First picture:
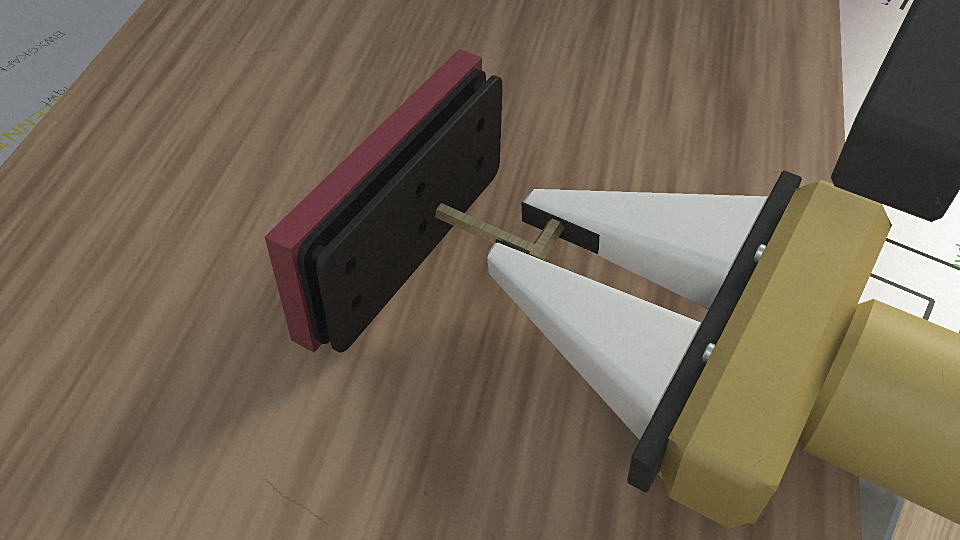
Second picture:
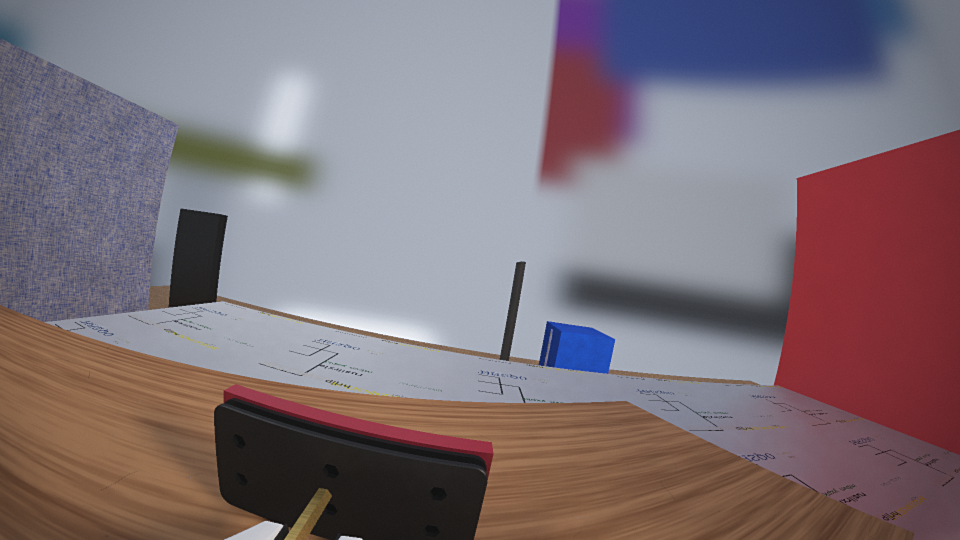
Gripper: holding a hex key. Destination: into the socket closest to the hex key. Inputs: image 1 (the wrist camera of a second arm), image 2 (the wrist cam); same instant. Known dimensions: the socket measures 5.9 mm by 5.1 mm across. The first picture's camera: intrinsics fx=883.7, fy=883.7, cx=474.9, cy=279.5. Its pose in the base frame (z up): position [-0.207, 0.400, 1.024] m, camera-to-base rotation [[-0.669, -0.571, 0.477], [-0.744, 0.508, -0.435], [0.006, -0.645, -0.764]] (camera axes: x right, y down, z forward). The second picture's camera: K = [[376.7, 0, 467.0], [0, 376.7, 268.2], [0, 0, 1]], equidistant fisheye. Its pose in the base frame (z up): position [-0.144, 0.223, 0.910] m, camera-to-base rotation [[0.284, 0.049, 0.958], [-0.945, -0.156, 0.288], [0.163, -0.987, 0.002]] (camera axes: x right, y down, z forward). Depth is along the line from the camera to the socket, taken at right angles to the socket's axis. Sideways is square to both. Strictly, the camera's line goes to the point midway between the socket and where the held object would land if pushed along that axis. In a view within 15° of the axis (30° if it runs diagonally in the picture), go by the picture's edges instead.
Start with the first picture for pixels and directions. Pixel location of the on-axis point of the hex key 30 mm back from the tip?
(525, 249)

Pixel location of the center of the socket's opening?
(420, 190)

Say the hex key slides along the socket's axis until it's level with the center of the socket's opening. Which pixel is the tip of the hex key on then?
(421, 202)

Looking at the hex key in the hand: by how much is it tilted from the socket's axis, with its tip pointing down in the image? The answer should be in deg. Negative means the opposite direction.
-0.2

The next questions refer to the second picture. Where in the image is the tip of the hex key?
(324, 494)

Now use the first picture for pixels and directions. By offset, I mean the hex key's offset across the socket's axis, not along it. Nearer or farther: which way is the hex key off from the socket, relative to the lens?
Farther

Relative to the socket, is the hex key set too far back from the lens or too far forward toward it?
Too far back from the lens, 4 mm.

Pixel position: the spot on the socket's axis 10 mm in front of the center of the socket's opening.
(448, 202)

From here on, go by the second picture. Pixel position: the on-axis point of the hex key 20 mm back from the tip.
(301, 530)

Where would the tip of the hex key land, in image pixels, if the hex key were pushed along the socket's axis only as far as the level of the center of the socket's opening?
(330, 484)

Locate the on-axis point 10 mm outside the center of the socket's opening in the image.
(320, 486)

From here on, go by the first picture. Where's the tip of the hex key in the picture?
(438, 210)

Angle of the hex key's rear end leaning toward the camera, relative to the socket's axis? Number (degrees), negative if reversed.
0.1

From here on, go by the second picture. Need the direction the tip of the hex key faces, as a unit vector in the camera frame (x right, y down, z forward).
[0.00, 0.00, 1.00]

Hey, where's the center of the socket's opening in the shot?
(330, 471)
